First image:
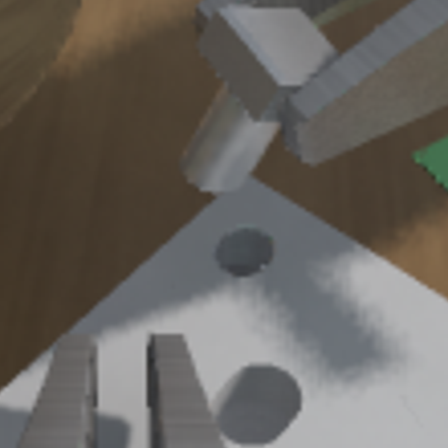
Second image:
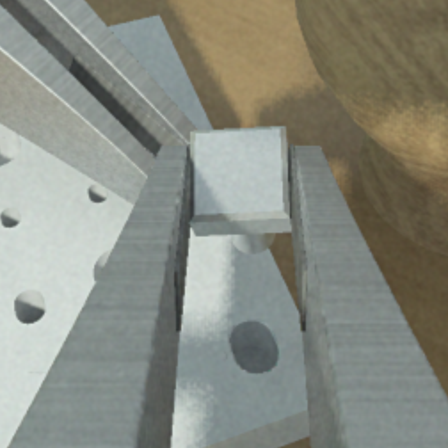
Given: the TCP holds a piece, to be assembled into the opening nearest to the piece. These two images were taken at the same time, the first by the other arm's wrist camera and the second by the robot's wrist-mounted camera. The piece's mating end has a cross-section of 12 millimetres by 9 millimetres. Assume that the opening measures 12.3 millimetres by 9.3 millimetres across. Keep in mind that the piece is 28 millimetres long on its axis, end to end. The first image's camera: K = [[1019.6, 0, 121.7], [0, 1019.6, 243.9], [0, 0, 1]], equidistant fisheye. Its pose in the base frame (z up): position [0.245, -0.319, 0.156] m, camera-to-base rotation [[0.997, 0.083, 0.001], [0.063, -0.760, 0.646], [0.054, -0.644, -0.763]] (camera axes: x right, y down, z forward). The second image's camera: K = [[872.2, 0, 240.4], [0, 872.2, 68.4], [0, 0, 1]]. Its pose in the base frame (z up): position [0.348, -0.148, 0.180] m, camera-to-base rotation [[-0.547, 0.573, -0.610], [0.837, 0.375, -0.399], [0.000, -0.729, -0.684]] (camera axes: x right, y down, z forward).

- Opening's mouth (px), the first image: (244, 250)
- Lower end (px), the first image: (210, 173)
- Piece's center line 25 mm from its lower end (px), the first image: (281, 57)
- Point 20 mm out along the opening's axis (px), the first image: (261, 175)
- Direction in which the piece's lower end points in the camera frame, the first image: [-0.37, 0.65, 0.67]
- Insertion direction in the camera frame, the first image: [-0.05, 0.64, 0.76]
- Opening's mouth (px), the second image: (254, 345)
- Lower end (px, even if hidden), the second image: (252, 225)
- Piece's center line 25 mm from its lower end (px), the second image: (240, 178)
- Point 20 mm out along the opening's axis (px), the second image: (255, 292)
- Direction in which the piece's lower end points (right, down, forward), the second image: [0.10, 0.48, 0.87]
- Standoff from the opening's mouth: 26 mm
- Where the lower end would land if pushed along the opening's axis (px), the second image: (251, 297)
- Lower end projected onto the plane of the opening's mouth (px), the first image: (193, 274)
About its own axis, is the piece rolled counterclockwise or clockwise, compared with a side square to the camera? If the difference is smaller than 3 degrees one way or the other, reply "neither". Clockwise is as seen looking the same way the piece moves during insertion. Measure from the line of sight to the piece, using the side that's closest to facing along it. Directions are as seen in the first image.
Clockwise
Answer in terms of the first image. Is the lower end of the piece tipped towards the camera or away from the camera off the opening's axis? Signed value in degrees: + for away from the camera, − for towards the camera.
-8
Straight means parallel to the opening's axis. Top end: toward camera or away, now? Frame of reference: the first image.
away
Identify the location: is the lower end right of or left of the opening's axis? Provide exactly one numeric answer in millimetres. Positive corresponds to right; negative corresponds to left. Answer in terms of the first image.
-8
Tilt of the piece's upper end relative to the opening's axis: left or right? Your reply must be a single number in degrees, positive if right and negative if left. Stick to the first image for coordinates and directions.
+17
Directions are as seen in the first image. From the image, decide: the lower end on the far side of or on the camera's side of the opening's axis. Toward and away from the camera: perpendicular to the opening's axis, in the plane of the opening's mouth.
Camera's side
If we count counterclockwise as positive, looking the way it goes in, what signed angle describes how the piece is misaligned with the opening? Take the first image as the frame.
-20°
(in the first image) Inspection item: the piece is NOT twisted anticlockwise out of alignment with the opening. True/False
True
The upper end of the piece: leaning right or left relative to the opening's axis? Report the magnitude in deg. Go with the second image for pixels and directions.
Left, 5 degrees
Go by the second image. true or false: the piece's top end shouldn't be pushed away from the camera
false
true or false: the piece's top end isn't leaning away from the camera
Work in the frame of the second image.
true
